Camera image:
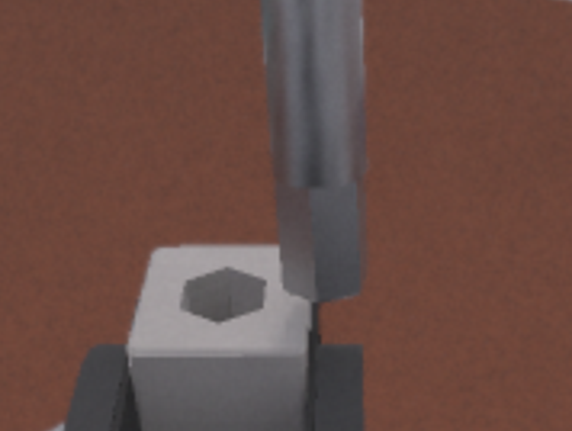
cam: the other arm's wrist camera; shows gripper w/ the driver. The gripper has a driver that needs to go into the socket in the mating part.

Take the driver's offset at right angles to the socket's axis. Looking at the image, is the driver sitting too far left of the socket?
No

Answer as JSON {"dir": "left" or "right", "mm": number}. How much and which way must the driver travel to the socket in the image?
{"dir": "left", "mm": 8.6}

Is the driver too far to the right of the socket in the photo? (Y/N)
Y

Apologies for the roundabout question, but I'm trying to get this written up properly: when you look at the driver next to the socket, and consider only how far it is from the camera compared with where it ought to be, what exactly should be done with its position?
Move it farther from the camera

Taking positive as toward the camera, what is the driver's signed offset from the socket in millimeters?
+3.6 mm

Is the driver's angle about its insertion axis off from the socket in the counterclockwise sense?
No.

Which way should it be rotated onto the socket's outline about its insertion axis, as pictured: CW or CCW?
CCW

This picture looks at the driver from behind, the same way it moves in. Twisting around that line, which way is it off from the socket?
Clockwise.

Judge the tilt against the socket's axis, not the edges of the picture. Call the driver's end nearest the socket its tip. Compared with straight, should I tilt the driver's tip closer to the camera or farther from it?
Farther from the camera.

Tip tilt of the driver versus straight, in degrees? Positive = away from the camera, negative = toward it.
-8°

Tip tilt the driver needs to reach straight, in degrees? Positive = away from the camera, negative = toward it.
+8°
